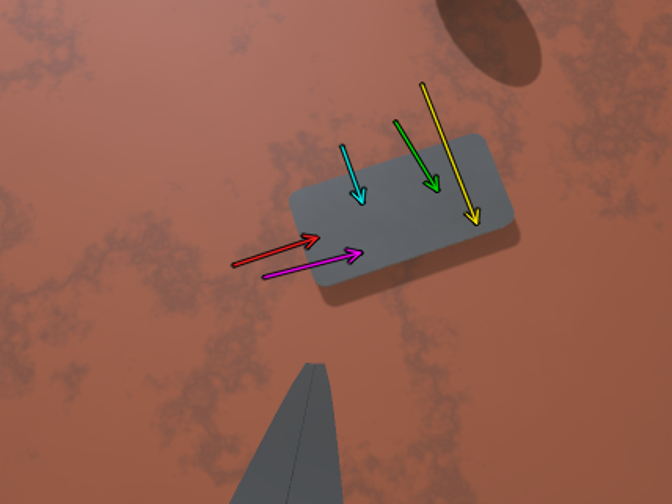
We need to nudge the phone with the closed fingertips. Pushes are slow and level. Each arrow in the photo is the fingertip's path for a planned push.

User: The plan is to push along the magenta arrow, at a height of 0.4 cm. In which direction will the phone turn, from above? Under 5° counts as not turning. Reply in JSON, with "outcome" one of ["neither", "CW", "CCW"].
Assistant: {"outcome": "CCW"}

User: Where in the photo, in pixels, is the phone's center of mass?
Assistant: [400, 209]

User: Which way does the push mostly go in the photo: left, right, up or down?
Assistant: right

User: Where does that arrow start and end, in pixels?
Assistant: From [264, 277] to [360, 252]
